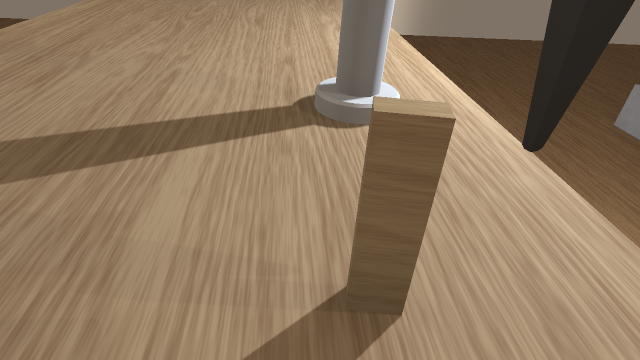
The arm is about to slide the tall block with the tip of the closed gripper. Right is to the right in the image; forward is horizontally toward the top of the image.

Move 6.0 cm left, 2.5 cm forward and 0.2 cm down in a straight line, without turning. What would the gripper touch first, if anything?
Nothing
